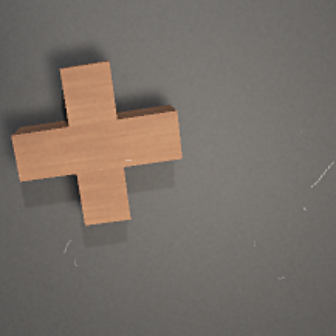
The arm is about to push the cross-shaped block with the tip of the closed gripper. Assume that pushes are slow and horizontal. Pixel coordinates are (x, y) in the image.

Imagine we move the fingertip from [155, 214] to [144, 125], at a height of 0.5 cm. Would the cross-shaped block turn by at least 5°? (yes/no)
yes
